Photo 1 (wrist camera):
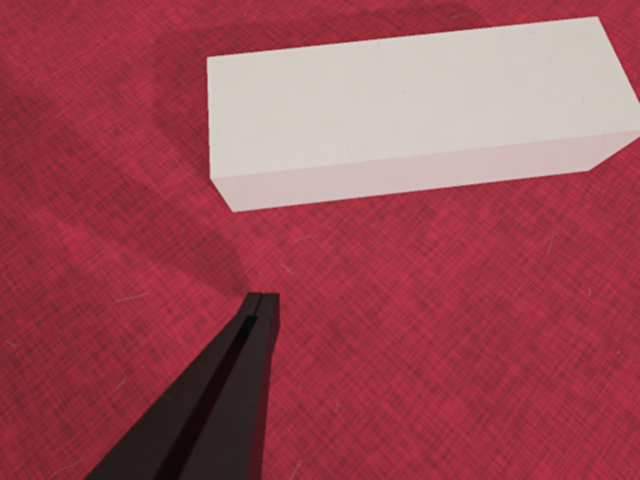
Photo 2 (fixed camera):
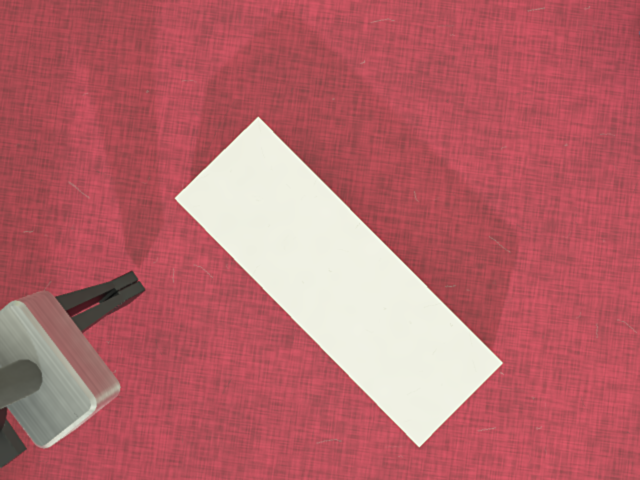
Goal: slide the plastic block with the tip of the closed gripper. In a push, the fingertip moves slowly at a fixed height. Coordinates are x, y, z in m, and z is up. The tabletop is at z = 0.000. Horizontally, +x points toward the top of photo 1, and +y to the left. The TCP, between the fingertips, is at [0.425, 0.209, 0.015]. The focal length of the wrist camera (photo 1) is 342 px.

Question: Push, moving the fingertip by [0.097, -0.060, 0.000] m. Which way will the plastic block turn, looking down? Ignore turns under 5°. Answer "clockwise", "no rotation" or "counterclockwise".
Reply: clockwise

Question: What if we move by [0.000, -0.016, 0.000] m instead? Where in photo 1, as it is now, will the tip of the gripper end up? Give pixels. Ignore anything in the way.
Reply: [301, 310]

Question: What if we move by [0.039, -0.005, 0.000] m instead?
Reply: [278, 224]

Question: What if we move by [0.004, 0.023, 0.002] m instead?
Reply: [210, 299]

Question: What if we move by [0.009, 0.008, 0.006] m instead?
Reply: [243, 287]

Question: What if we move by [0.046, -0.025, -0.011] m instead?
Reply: [322, 218]
